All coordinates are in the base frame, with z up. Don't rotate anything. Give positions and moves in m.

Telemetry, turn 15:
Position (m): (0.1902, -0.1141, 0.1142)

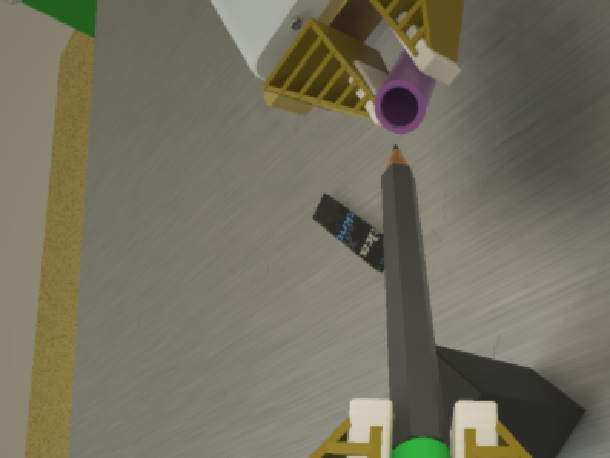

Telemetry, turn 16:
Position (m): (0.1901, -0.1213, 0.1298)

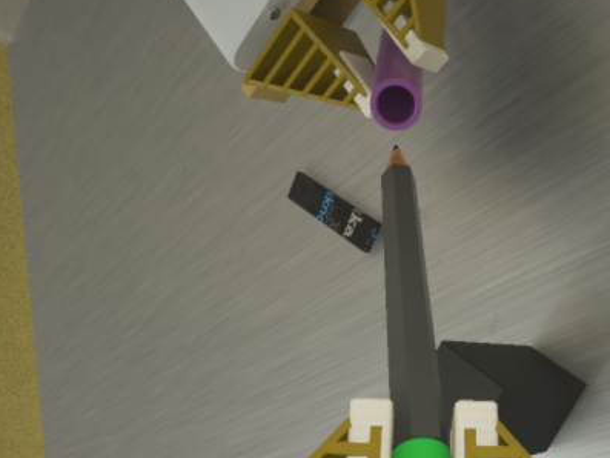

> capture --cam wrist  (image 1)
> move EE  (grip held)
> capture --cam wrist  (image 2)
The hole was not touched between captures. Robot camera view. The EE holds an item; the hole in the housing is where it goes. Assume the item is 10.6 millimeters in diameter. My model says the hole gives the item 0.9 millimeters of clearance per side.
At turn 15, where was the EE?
(0.1902, -0.1141, 0.1142)

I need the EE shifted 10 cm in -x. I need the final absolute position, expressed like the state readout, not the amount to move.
(0.0901, -0.1213, 0.1298)
